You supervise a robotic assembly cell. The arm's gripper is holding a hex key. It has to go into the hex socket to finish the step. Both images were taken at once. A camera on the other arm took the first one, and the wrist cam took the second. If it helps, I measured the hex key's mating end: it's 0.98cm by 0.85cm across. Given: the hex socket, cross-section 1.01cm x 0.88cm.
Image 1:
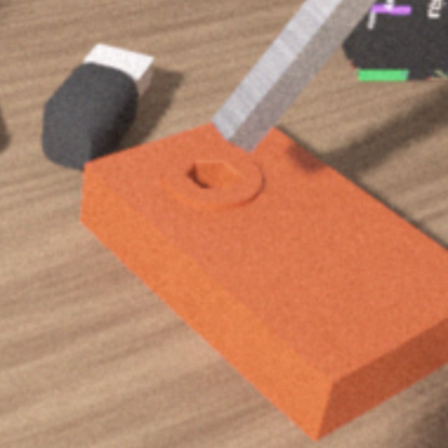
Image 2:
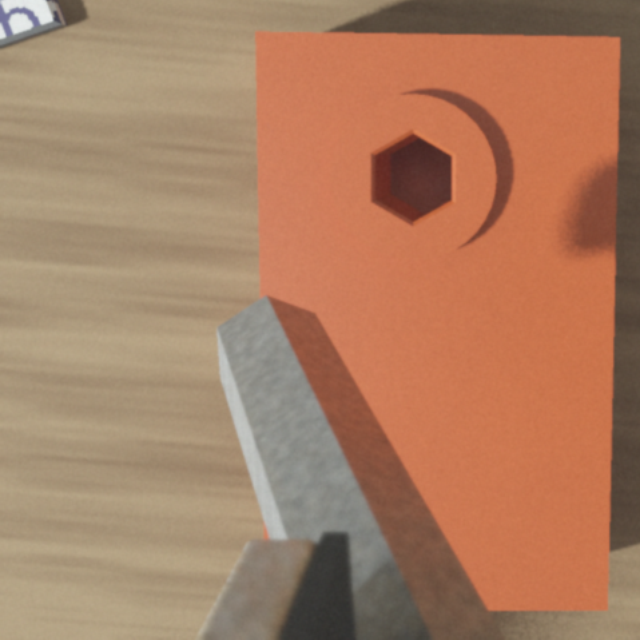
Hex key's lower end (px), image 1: (232, 135)
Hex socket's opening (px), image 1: (212, 174)
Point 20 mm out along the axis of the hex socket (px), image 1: (226, 82)
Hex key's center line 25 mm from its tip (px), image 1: (325, 20)
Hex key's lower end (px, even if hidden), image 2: (267, 341)
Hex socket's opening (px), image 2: (413, 178)
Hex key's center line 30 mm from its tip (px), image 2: (360, 555)
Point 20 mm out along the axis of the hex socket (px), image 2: (383, 186)
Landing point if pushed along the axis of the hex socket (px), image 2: (321, 301)
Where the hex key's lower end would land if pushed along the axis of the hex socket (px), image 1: (217, 231)

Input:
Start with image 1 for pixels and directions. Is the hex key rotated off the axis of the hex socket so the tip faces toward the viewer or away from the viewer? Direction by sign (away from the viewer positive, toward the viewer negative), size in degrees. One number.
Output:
-9

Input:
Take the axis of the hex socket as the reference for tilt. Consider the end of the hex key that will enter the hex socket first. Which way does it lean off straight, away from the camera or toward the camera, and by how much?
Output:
Toward the camera, 9°

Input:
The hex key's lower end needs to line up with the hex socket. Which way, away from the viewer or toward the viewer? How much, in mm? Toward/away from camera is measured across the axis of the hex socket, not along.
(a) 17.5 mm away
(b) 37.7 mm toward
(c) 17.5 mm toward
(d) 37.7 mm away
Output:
a

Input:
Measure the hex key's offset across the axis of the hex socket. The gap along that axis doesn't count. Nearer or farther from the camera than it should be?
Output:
nearer

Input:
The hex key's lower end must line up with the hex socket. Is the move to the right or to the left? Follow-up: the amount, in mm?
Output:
Left, 2.4 mm

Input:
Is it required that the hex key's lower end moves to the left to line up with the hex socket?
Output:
Yes

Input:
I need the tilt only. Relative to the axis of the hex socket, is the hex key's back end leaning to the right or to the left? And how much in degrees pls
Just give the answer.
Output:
Right, 29°
